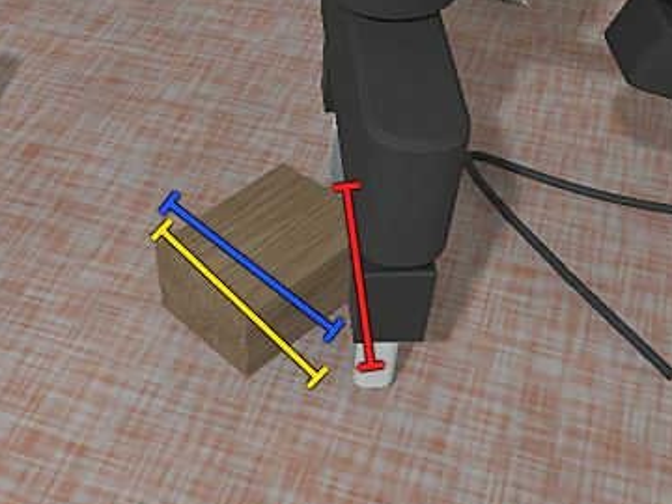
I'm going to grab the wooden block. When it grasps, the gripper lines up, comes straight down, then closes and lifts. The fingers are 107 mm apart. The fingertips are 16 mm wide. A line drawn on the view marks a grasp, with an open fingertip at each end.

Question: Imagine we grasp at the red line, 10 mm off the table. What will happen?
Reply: A finger catches its edge, and pushes it aside.
